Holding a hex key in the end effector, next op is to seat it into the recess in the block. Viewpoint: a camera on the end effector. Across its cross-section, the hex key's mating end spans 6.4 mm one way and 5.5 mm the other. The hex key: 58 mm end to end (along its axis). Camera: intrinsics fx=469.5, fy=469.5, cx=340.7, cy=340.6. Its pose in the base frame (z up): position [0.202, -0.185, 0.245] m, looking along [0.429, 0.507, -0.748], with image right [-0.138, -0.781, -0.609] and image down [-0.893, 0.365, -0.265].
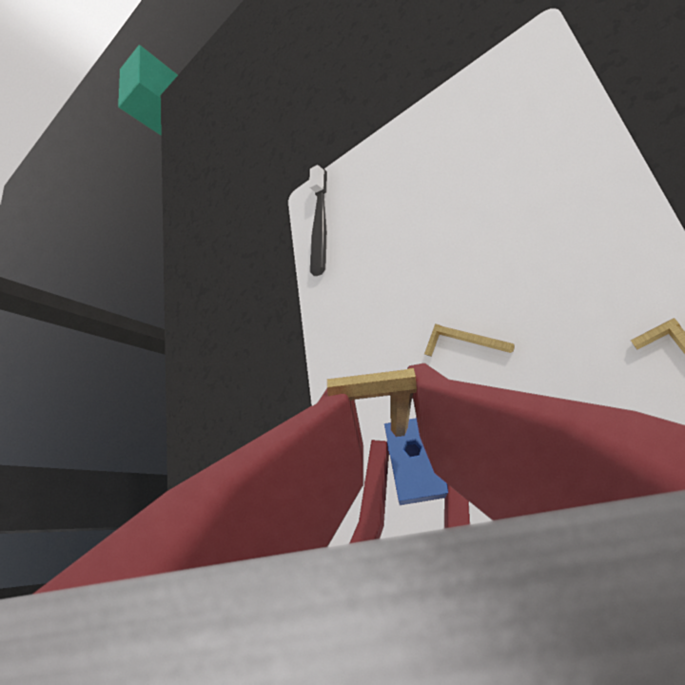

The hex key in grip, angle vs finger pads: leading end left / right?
Left
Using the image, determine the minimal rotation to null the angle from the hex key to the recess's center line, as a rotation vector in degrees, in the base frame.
[-2, 1, 1]
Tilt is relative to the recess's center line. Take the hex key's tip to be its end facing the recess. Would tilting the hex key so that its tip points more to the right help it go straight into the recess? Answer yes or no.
yes
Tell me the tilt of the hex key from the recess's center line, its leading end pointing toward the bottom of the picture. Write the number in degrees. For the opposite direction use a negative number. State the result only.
-1
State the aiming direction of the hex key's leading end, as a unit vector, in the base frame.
[0.03, 0.53, -0.85]
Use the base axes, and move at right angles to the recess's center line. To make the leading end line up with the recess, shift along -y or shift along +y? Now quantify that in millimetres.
3.4 mm -y
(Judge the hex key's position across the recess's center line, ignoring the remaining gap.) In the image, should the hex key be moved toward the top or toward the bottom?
Bottom
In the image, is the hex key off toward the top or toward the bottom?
Top
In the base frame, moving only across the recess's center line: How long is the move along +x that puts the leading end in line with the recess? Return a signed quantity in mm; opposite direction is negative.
-5.6
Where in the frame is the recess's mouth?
(412, 448)
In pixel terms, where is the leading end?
(399, 429)
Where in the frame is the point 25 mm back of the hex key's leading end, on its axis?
(400, 411)
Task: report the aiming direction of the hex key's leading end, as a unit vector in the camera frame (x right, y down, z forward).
[0.10, 0.39, 0.91]
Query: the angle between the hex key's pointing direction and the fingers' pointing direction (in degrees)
29
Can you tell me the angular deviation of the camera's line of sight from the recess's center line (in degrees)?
11
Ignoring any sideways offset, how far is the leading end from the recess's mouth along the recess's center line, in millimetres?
Hard to tell from nearly end-on: probably 0 to 17 mm. A look from the side would help.
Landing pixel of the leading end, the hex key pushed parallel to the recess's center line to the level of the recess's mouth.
(399, 435)
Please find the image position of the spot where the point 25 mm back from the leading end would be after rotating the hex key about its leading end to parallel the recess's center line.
(397, 410)
